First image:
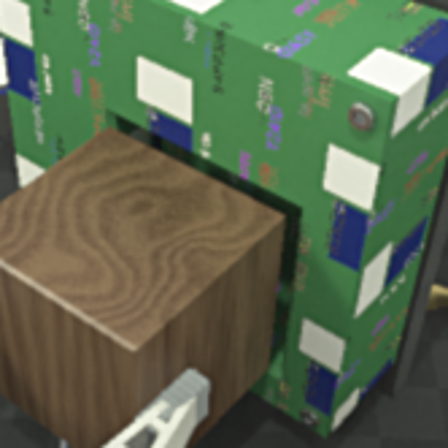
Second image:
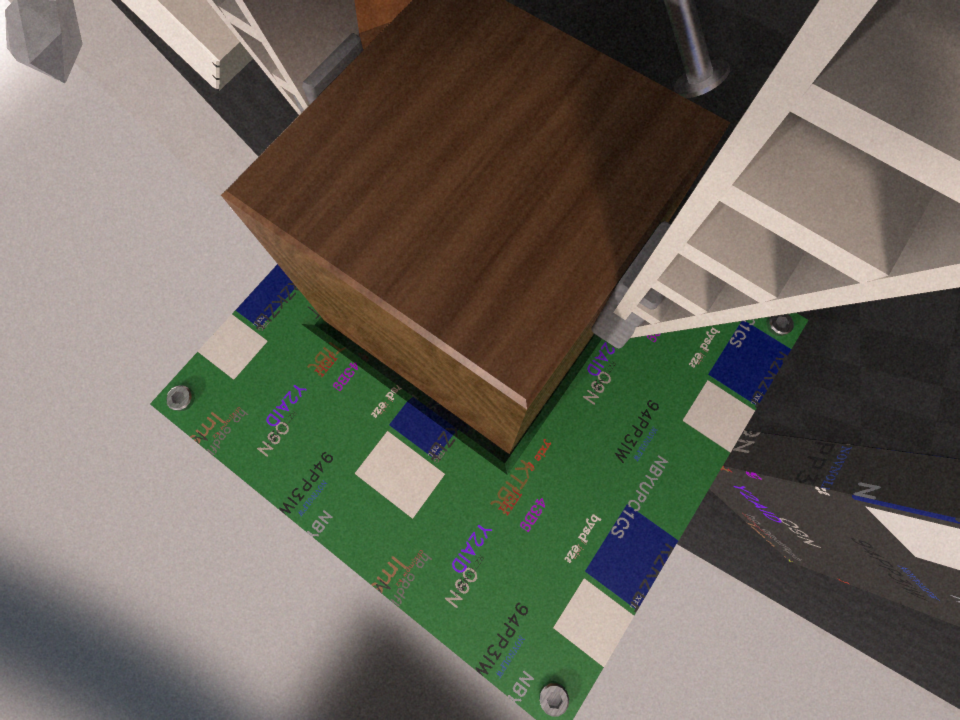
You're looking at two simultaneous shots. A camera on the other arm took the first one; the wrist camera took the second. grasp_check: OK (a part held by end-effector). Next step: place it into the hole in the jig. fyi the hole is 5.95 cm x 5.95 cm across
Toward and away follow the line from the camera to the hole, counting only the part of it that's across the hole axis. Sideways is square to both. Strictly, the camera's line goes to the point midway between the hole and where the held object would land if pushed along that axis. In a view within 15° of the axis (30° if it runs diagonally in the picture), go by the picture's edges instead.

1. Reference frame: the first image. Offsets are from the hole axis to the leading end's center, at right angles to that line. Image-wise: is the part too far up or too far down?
Too far up

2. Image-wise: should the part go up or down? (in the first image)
Down

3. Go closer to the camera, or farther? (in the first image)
Closer.

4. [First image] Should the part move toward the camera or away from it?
toward

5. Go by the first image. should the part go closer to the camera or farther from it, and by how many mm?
closer to the camera, 1 mm
